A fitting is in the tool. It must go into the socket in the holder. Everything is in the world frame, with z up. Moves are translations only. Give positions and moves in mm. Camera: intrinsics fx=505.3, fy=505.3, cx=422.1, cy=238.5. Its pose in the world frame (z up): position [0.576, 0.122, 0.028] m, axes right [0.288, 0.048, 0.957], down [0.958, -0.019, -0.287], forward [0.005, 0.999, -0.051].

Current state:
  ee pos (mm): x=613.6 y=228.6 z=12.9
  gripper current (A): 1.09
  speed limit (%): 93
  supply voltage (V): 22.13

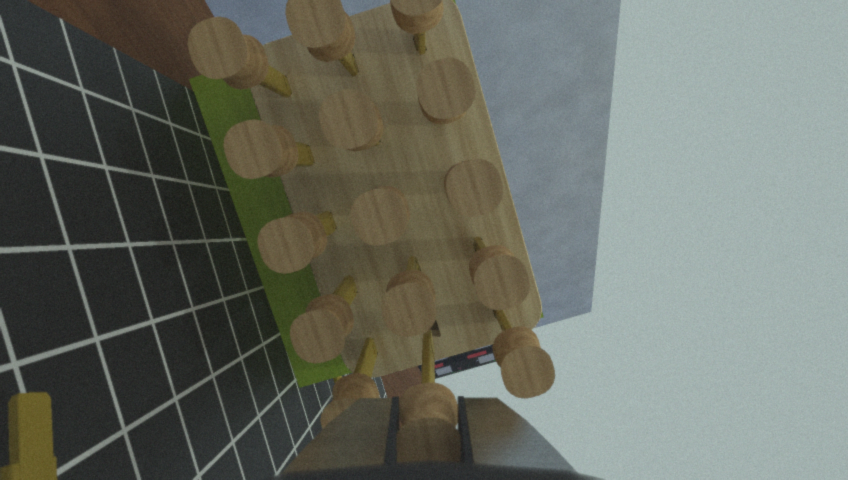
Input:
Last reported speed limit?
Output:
93%
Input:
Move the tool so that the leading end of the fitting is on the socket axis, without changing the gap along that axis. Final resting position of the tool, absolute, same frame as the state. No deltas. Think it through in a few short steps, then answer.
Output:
Now at x=613.6 y=228.6 z=12.9
Move by x=4.3 y=0.6 z=0.9
x: 613.6 + 4.3 = 617.9
y: 228.6 + 0.6 = 229.2
z: 12.9 + 0.9 = 13.8
=> x=617.9 y=229.2 z=13.8
